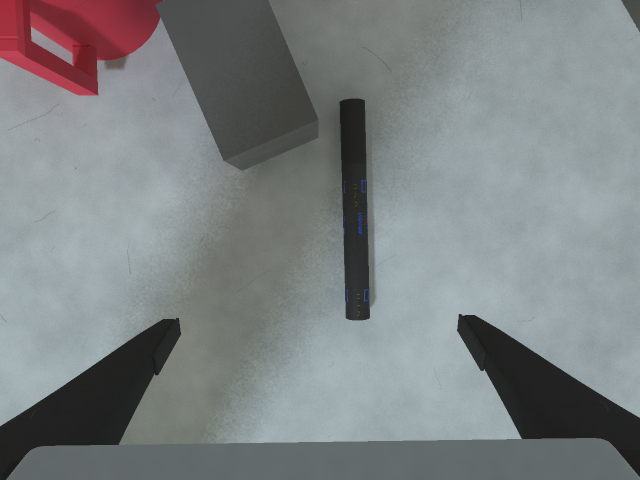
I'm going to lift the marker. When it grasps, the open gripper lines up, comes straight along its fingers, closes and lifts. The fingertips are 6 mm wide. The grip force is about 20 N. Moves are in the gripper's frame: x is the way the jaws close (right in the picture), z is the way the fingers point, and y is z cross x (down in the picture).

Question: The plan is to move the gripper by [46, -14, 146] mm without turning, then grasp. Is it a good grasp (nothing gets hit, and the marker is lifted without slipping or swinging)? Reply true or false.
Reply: false
